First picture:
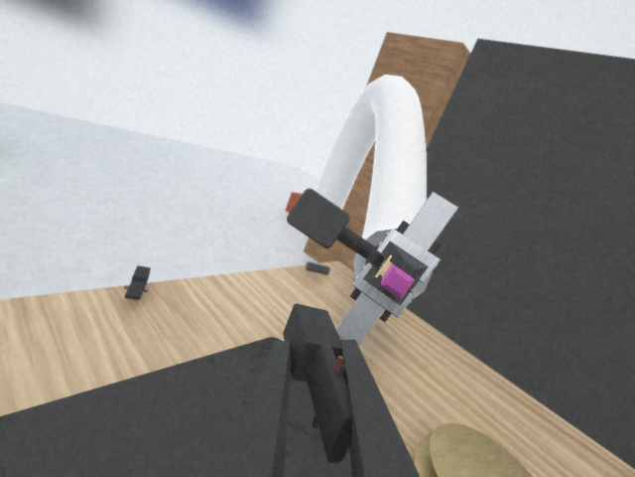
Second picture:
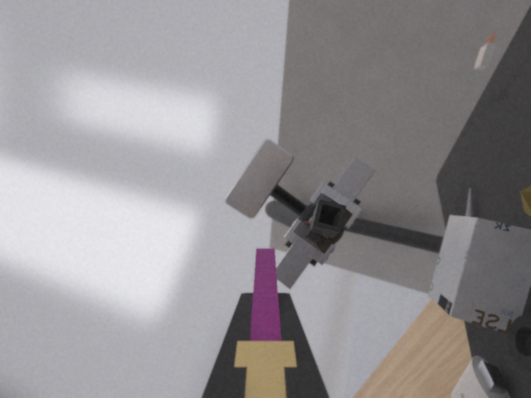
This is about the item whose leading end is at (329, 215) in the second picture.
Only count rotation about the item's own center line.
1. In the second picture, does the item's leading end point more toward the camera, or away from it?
Toward

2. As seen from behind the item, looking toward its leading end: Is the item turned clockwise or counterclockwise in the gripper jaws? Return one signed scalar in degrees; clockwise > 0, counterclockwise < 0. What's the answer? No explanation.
21.5

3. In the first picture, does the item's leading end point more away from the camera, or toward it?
Away

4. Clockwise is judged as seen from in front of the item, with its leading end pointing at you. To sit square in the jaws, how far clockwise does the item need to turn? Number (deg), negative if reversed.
21.5

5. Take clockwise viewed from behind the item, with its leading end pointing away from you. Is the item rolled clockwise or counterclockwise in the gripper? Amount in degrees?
Clockwise, 21.5°
